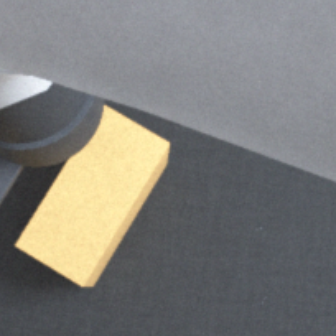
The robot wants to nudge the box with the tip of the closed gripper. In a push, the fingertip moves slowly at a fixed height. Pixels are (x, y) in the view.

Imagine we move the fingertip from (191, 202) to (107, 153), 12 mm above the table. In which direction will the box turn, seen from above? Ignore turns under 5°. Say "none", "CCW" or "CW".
CCW
